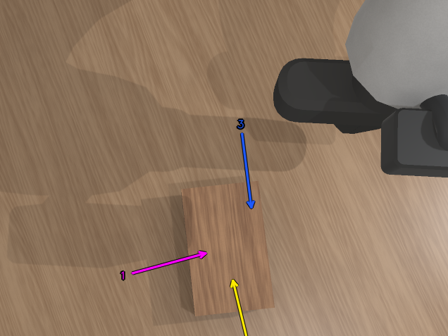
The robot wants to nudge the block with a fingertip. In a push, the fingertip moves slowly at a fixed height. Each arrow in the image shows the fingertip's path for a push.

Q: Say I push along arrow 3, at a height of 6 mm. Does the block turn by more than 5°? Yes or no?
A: Yes

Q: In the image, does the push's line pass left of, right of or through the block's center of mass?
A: Right of it

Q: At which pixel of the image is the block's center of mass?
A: (225, 249)

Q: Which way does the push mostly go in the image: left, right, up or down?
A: down
